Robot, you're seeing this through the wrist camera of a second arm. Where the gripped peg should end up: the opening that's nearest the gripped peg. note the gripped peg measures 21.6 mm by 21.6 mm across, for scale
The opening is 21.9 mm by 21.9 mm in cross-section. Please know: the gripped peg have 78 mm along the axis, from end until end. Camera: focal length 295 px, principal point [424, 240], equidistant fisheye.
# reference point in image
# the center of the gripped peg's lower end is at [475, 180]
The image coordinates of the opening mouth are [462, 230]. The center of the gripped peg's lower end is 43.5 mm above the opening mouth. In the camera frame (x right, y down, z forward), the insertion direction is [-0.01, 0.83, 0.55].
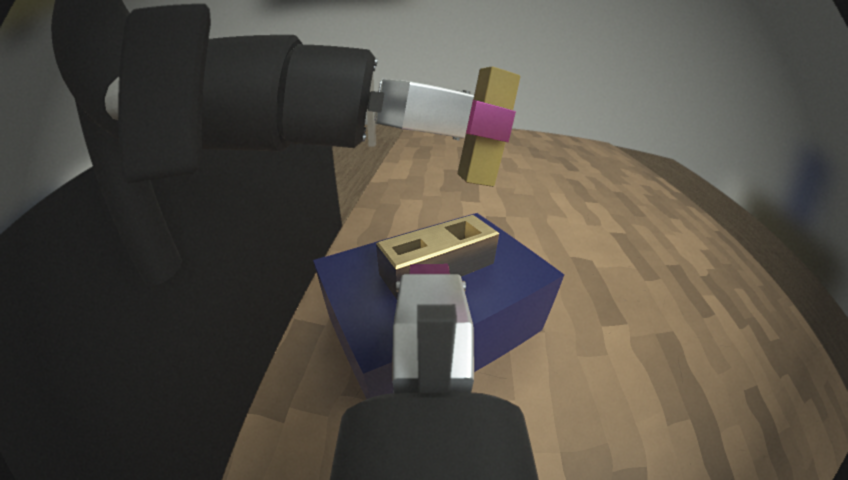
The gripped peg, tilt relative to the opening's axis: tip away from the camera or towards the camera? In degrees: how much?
9° towards
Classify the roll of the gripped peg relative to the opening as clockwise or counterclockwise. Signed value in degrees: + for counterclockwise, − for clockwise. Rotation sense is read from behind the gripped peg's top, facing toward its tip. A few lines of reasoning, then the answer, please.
Across its tip, its midline runs from [461, 178] to [487, 182]
Matched to the opening, that would run from [464, 180] to [485, 181]
So it's rolled about 20° clockwise
=> -20
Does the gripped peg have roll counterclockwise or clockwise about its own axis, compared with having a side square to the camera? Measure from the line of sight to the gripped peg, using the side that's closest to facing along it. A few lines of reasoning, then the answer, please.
Across its tip, its midline runs from [461, 178] to [487, 182]
Square to the camera, that would run from [461, 177] to [488, 184]
So it's rolled about 23° counterclockwise
=> counterclockwise
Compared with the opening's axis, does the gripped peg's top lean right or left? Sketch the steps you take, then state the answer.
Tip at [475, 180]
50 mm back along its center line: [491, 111]
If it were straight, that would be at [480, 110]
The difference has a component of 10.9 px right
At about 1.52 px/mm, that's 10.9 / 1.52 = 7.2 mm
Its top leans asin(7.2 / 50) = 8° that way, so its tip points left
=> right
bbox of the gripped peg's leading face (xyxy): [457, 174, 493, 186]
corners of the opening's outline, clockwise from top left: [443, 227], [465, 220], [482, 233], [459, 240]
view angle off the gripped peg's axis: 78°
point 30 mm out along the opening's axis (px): [466, 195]
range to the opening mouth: 23.2 cm
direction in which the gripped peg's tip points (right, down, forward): [-0.18, 0.88, 0.44]
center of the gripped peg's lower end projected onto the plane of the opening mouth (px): [469, 232]
